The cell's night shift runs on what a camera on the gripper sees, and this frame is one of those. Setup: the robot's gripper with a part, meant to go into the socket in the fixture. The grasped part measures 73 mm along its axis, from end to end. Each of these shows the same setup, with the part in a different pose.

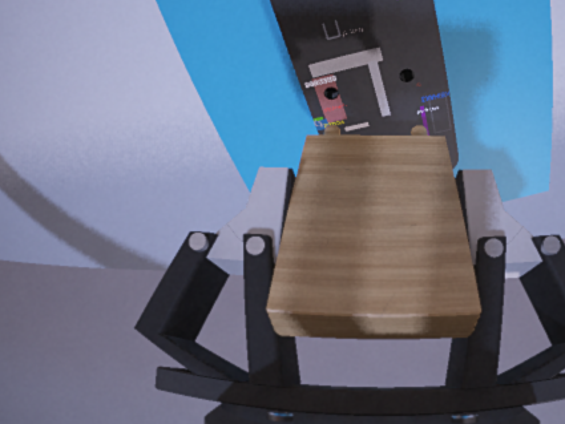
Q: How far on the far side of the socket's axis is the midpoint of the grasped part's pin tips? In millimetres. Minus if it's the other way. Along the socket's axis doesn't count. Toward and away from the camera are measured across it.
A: 7

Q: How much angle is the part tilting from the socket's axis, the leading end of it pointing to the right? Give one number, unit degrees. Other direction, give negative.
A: 3

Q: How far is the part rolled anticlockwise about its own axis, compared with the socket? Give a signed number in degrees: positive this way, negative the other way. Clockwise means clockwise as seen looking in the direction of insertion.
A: -14

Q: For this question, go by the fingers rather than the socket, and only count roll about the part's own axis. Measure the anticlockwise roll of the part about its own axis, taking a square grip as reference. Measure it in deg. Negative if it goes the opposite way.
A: 0
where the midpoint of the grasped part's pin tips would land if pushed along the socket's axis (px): [372, 99]

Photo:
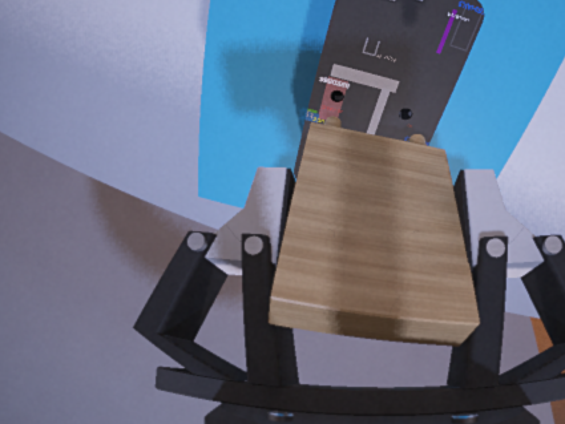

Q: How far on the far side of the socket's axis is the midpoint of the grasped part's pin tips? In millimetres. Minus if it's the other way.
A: -7

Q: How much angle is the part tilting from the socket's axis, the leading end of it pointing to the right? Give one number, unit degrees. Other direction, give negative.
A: 0

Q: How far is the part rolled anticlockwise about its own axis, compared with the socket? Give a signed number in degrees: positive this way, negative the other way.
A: 3

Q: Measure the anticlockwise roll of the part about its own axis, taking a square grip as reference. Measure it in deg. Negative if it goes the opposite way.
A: -13
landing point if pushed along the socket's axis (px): [375, 90]

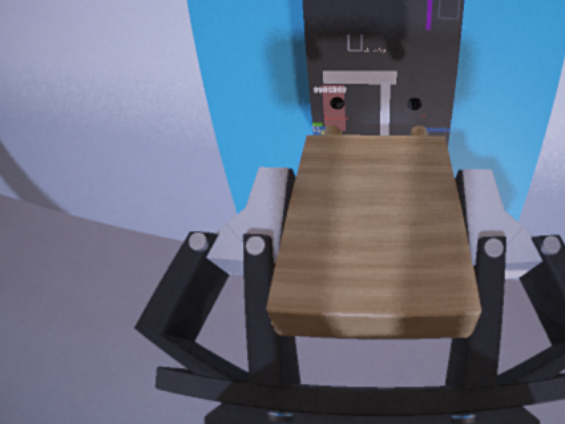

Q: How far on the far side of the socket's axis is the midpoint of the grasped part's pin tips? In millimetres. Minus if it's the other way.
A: 0

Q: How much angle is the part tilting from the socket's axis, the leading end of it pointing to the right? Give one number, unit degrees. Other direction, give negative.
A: 0

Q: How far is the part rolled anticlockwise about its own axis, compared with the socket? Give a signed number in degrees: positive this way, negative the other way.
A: 0

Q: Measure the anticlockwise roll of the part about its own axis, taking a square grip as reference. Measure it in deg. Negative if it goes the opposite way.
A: 0
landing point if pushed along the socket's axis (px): [376, 103]
